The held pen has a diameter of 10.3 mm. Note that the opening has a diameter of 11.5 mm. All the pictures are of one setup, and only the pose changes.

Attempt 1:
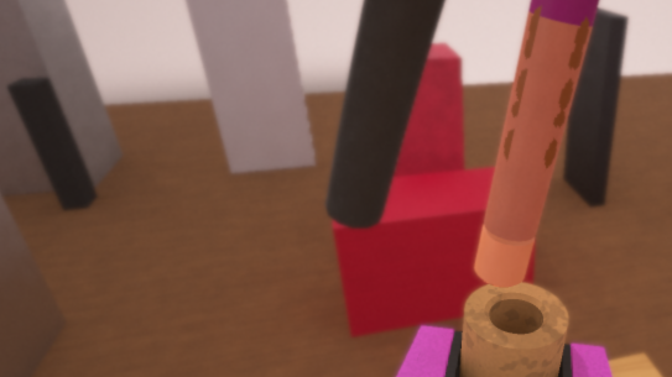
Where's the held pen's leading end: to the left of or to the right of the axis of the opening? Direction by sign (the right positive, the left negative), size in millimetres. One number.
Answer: -4.6

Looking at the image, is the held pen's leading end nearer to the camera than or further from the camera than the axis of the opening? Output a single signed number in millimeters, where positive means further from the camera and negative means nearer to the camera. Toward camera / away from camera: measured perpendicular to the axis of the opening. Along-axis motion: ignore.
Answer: 0.1

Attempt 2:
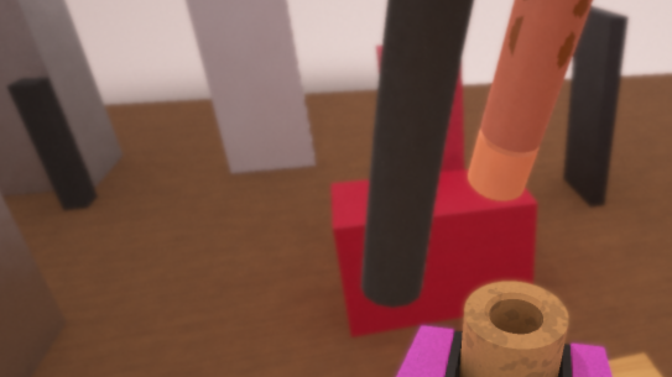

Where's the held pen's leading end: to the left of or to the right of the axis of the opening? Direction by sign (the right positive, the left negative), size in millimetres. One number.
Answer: -7.1

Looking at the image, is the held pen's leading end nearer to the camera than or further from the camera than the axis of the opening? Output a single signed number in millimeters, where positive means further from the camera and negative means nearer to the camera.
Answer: -1.3
